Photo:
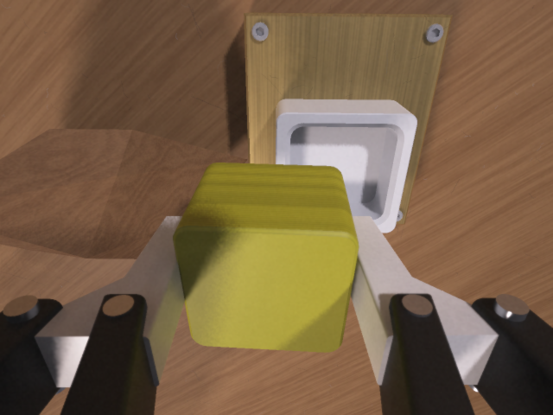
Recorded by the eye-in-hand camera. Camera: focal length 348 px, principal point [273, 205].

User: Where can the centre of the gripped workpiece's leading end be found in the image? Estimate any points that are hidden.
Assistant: [273, 220]

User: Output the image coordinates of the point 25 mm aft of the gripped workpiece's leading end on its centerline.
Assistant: [266, 285]

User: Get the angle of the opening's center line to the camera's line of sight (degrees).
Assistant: 27°

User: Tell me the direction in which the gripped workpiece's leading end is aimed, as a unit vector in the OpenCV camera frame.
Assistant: [0.06, -0.53, 0.84]

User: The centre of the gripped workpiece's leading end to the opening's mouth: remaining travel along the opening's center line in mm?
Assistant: 30.0 mm

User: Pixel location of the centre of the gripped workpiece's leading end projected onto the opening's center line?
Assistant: [357, 224]

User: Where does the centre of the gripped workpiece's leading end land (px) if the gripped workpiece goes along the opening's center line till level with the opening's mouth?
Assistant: [274, 175]

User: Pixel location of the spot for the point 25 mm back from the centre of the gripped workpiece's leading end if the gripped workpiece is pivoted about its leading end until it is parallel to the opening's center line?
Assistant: [271, 281]

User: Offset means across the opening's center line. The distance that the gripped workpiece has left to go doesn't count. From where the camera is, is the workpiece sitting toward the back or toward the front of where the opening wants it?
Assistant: front

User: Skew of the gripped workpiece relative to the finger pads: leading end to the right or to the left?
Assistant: Right

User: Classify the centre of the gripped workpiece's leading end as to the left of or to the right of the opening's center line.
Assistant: Left

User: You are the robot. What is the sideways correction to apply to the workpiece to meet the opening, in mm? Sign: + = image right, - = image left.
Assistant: +23.0 mm

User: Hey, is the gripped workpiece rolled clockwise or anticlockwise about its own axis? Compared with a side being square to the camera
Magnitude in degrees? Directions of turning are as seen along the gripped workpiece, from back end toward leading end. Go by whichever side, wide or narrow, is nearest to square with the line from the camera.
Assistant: Anticlockwise, 5°

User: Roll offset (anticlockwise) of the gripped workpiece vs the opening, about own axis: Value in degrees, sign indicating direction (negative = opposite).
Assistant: 0

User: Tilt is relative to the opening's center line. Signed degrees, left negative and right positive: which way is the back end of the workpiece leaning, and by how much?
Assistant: -3°
